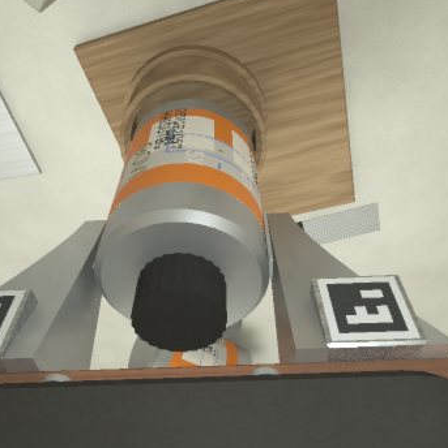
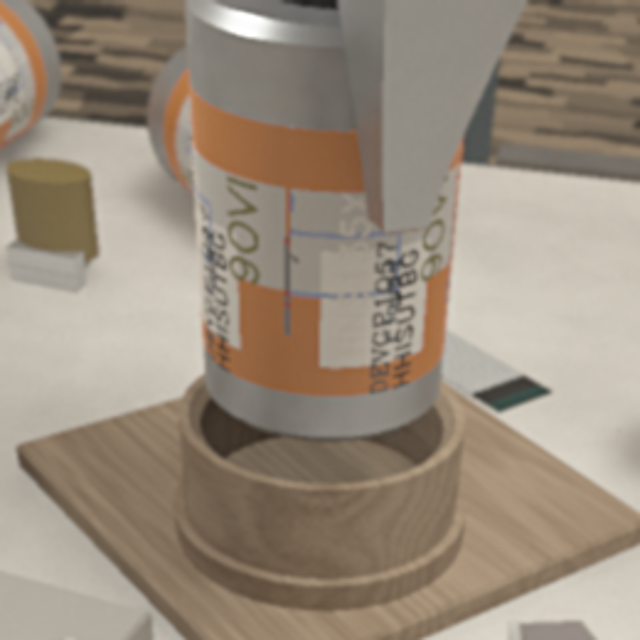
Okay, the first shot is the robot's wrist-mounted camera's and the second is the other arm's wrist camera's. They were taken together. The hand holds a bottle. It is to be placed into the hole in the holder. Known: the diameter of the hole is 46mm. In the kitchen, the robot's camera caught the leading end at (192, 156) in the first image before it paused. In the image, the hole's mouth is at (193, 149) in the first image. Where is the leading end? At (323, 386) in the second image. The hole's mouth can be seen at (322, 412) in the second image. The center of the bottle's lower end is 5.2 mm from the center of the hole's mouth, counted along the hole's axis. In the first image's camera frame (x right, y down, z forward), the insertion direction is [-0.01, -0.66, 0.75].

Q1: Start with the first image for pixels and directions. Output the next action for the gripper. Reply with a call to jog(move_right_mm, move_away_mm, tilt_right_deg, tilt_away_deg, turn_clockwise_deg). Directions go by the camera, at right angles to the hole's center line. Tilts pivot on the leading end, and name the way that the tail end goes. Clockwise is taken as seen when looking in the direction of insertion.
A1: jog(0.0, 0.0, 0, 0, 0)
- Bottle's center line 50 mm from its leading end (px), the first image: (185, 247)
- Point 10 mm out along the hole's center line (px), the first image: (192, 162)
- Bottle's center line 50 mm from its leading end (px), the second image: (329, 94)
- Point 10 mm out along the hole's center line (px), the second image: (323, 362)
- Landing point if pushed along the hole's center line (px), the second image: (322, 412)
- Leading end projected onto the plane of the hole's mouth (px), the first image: (193, 149)
